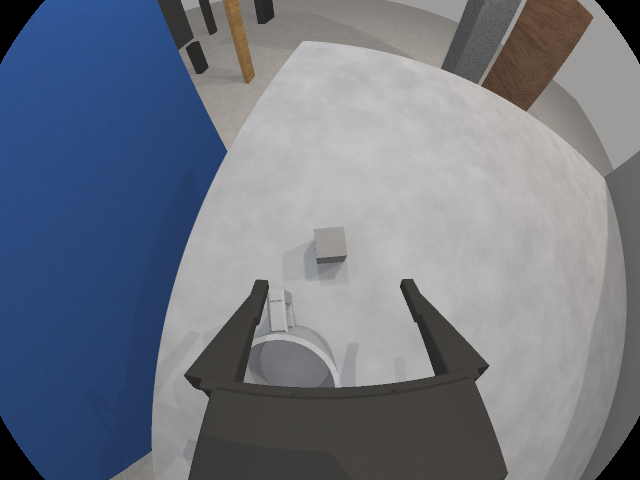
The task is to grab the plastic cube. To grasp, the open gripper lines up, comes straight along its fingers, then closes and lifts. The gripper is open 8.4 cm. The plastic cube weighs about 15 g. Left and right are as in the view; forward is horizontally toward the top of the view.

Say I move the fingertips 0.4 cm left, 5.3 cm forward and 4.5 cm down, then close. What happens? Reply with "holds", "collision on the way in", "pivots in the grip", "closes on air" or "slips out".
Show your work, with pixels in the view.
Open fingertips: (279, 228) and (374, 229)
Their height above the table: 2.3 cm
Way in: clear.
The fingers overlap it by 0.6 cm from their tips.
Width at the pads: 2.6 cm
Once gripped, the pads press on it about 5° from head-on.
Weight: about 15 g
Center of mass: (329, 246)
The pads can hold that.
Answer: holds
